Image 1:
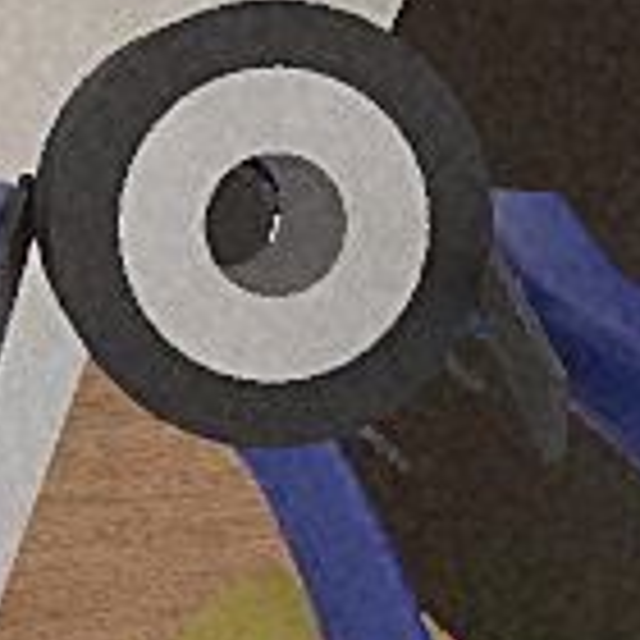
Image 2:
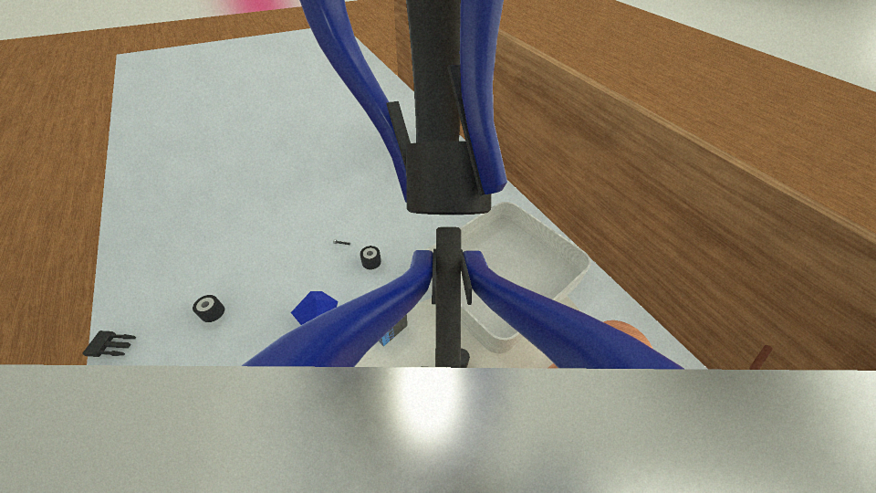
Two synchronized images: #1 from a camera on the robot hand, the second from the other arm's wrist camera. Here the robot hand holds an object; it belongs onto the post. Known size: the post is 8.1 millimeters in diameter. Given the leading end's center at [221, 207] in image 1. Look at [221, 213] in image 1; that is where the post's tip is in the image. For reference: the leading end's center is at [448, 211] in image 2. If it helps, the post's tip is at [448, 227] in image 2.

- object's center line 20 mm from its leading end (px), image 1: [274, 224]
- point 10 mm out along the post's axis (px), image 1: [225, 203]
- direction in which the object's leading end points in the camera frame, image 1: [-0.14, -0.04, 0.99]
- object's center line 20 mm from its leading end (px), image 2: [449, 147]
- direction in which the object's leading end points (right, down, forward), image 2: [0.00, 0.98, 0.18]
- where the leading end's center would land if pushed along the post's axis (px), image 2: [448, 227]
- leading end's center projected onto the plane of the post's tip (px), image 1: [219, 212]

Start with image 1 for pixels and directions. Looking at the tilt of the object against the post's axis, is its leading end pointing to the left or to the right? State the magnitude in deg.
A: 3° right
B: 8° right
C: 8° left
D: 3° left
C

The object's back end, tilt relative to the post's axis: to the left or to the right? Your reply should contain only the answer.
right

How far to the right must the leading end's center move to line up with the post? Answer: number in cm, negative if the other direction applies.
0.01

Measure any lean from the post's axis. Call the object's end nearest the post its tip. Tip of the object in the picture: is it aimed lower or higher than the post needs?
higher

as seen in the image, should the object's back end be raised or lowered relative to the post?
it should be raised.
